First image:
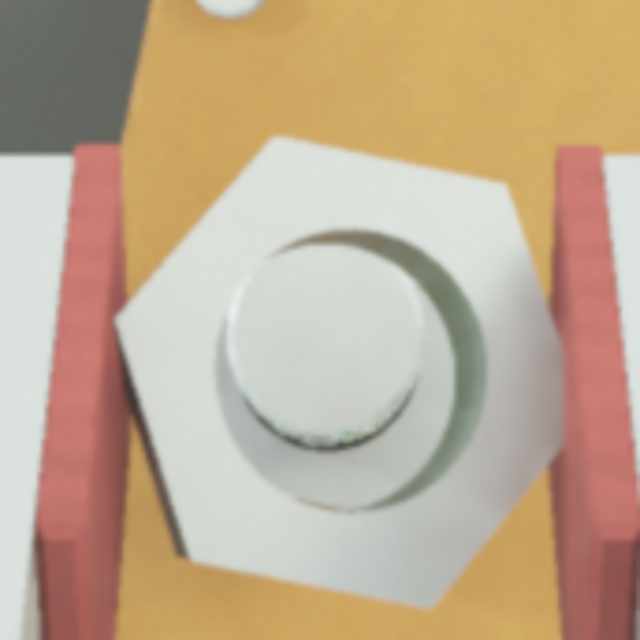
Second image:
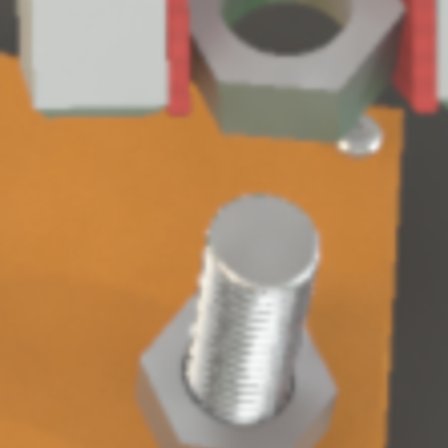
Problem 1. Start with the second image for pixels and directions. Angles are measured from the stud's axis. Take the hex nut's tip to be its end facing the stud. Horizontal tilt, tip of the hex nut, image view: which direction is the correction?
Left

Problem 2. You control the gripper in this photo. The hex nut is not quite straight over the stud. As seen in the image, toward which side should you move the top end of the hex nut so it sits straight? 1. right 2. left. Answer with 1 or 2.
1

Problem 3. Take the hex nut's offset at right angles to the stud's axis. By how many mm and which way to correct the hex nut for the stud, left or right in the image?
1.1 mm right

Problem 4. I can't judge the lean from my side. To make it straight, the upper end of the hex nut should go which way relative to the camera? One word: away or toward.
away

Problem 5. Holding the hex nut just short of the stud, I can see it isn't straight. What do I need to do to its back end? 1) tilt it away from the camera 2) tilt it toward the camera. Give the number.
1

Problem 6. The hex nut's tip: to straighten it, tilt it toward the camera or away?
Toward, by 2°.

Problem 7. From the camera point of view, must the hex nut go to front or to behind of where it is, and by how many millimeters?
To front, 3.3 mm

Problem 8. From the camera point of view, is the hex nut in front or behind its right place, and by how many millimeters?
Behind, 3.3 mm
